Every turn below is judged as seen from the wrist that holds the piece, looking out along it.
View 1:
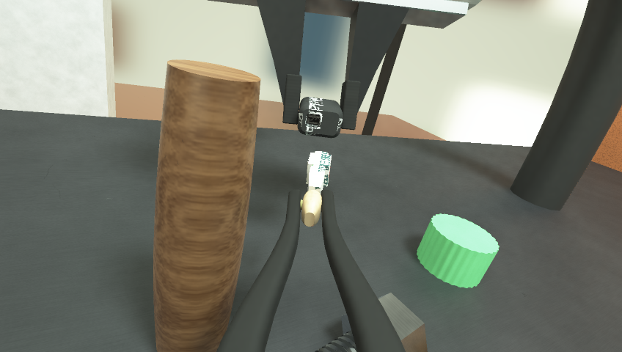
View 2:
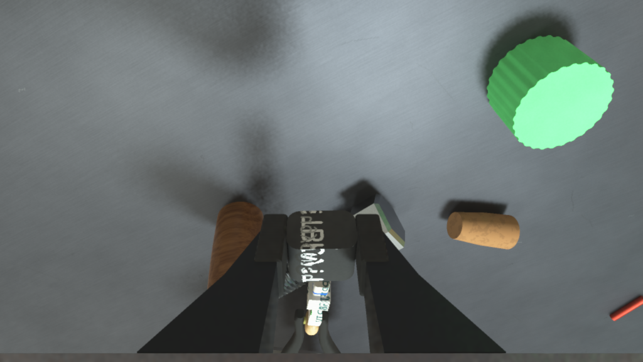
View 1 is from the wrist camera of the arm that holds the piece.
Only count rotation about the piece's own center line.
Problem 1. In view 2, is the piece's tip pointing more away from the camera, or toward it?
Toward
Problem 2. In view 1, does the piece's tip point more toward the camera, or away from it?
Away
